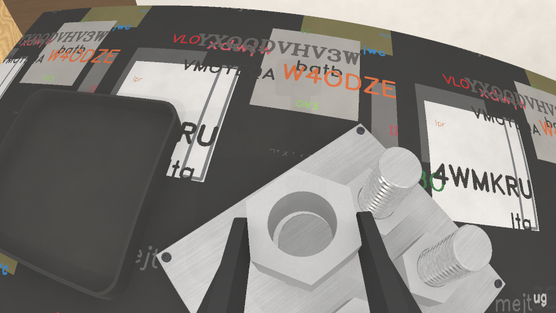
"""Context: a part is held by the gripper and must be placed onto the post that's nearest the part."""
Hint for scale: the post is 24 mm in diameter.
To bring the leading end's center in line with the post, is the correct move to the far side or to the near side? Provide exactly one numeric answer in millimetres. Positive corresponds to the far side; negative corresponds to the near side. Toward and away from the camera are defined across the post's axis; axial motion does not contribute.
1

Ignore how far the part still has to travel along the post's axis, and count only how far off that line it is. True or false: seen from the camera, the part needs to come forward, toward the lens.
False

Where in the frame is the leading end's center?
(303, 239)

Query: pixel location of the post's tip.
(306, 239)

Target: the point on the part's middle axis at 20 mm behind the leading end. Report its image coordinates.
(302, 223)

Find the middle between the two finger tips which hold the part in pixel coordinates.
(302, 223)

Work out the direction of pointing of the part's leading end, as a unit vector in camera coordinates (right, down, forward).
[0.06, 0.49, 0.87]

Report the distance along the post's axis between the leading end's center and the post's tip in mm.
3 mm

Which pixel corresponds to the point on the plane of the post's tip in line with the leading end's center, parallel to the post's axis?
(302, 240)
